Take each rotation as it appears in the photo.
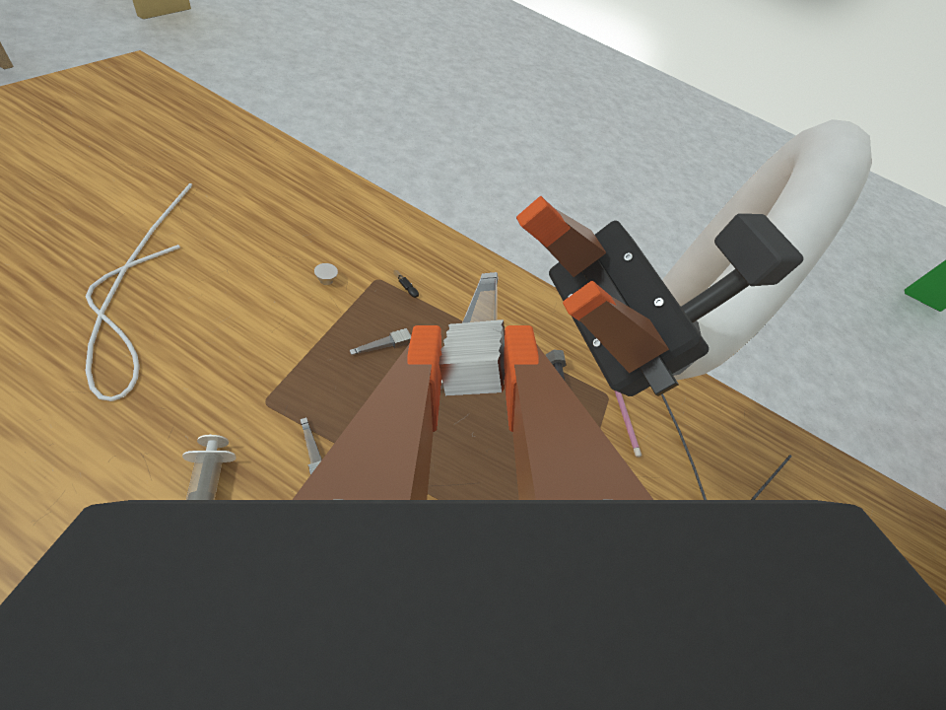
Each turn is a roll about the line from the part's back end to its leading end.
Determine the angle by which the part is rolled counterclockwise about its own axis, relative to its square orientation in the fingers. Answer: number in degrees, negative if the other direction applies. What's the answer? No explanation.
+8.2
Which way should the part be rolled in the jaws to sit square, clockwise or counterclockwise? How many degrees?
8.2° clockwise
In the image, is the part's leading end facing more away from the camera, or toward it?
Away
